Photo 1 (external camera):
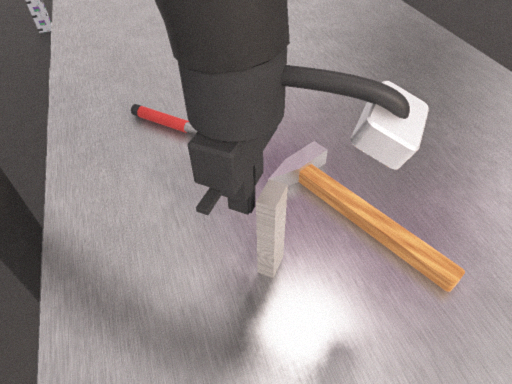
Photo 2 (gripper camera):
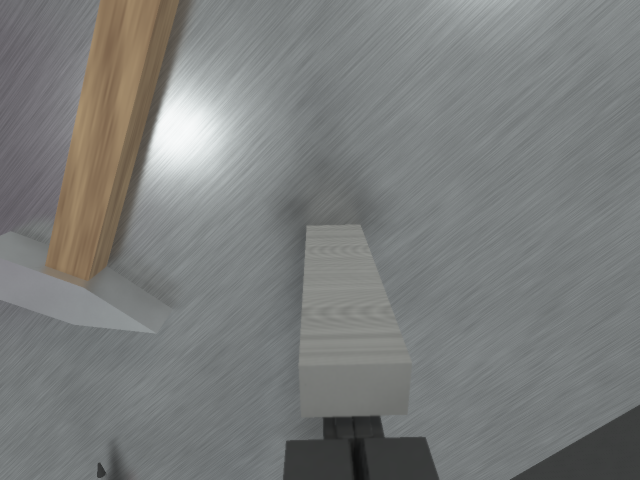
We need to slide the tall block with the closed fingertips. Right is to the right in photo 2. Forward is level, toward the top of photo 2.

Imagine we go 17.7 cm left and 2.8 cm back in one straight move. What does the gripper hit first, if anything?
Nothing
